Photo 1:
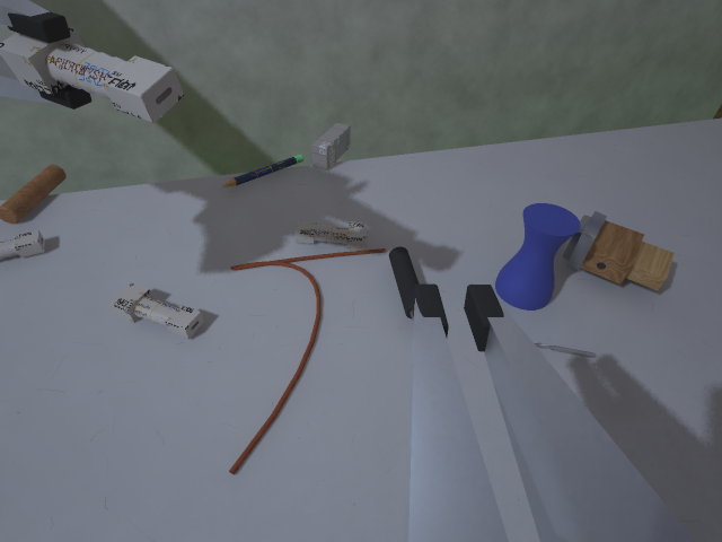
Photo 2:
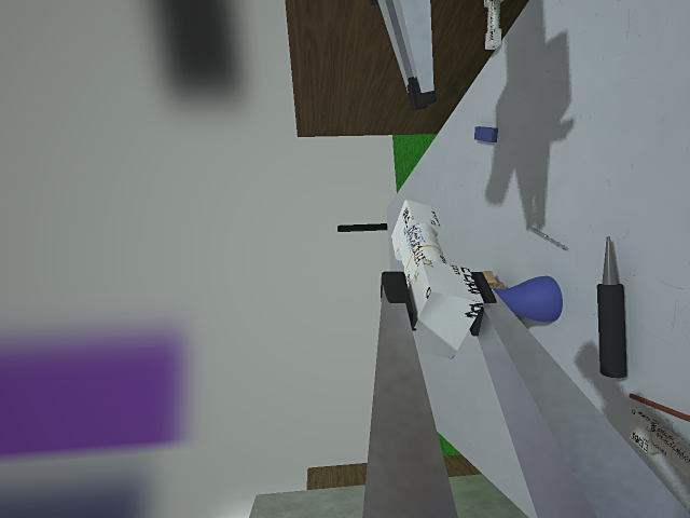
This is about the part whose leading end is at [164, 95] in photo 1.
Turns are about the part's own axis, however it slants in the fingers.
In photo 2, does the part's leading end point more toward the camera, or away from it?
Away
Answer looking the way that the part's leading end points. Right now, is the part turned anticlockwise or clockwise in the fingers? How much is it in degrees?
Clockwise, 14 deg
